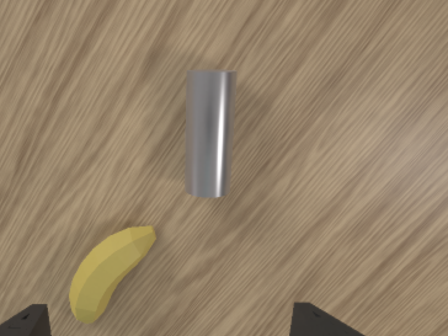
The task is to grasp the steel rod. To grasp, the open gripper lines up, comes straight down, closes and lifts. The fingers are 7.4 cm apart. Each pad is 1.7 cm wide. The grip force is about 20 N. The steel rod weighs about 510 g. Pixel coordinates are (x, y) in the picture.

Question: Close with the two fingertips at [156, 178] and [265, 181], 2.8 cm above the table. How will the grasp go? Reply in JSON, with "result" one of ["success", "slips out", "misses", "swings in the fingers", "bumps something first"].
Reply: {"result": "slips out"}
